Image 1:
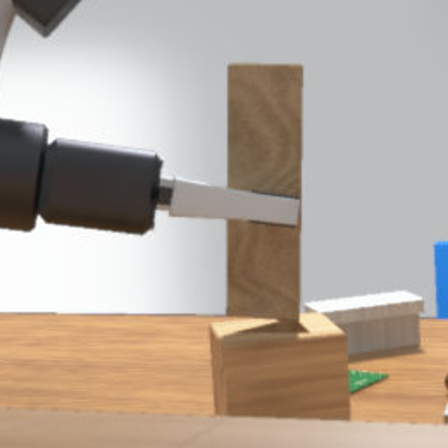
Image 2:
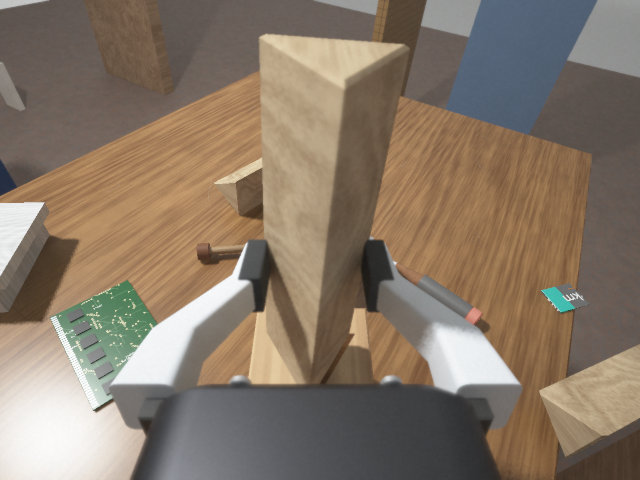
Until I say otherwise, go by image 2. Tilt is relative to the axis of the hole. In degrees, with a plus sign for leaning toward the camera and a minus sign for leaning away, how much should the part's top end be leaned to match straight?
+4°
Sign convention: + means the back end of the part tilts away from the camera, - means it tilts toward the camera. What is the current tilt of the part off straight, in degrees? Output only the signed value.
+4
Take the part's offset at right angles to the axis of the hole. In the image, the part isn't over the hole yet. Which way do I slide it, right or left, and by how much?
Right, 2.4 mm
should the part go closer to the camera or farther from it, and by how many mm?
farther from the camera, 4.7 mm
